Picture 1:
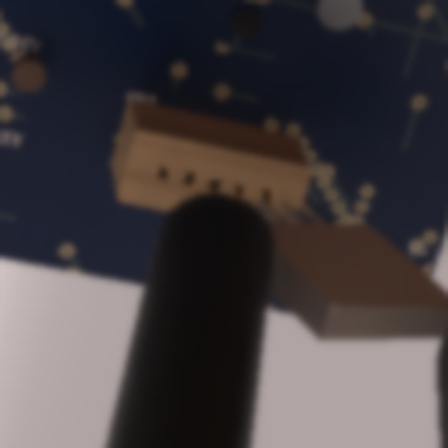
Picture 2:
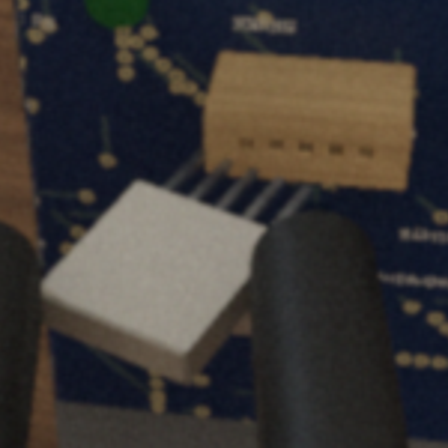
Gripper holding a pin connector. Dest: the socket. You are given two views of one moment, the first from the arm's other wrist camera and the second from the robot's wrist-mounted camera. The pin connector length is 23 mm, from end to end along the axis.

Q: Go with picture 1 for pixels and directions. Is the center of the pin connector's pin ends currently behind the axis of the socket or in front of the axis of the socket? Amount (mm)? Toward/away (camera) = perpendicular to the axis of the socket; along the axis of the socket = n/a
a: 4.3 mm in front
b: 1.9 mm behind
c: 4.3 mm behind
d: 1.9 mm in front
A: b
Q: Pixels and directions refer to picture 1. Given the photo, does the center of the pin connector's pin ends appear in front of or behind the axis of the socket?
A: Behind
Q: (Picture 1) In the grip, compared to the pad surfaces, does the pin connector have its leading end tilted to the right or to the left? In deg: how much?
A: Left, 31 degrees
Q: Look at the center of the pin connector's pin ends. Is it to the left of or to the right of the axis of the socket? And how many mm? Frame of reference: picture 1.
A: Right, 3.4 mm
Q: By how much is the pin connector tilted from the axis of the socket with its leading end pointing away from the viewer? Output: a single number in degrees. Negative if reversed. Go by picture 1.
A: -12
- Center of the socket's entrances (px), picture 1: (215, 184)
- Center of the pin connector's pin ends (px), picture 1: (260, 203)
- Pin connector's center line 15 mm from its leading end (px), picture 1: (345, 279)
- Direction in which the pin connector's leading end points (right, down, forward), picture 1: [-0.53, -0.37, 0.76]
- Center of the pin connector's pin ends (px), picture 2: (254, 171)
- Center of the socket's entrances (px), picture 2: (305, 148)
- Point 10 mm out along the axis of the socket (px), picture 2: (291, 225)
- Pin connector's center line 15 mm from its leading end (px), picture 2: (161, 278)
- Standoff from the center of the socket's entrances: 3.2 mm
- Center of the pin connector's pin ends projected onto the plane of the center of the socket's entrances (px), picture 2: (259, 147)
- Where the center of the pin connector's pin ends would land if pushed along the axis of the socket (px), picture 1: (255, 189)
